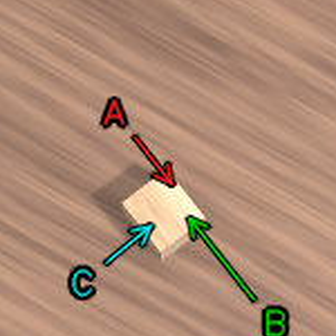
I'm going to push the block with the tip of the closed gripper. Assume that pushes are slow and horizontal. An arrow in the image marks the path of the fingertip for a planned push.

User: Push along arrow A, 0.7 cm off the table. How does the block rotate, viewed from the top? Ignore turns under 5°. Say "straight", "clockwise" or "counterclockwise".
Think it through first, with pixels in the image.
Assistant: The push goes from [134, 137] to [171, 183].
In the image, it goes mostly down.
The center of mass is at [164, 215].
The push's line passes right of the center of mass.
Pushing down, right of the center of mass, turns it clockwise.
Answer: clockwise
